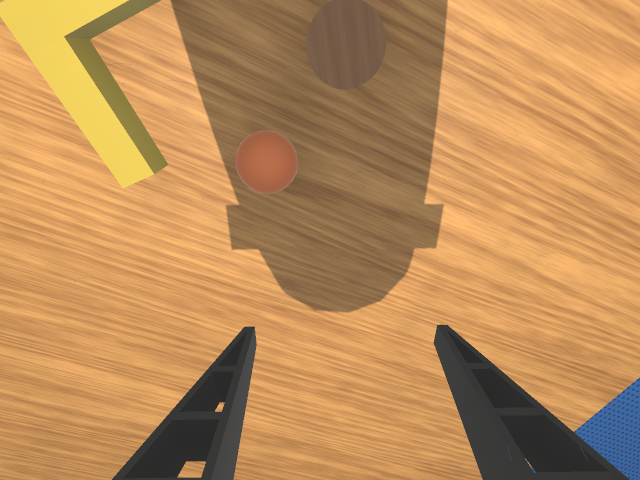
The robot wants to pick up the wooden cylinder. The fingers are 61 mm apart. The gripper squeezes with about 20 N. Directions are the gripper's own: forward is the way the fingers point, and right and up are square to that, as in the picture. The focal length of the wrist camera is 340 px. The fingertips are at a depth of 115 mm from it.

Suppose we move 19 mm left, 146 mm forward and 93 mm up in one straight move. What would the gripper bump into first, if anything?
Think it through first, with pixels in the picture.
Path of the gripper's tip: (345, 334) to (299, 42)
Height above the table: 150 mm to 4 mm
After 140 mm, a finger hits the wooden cylinder at (360, 85).
Answer: The wooden cylinder

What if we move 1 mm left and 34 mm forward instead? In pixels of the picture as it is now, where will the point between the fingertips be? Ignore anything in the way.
(335, 278)

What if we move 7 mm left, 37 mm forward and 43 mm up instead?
(322, 179)
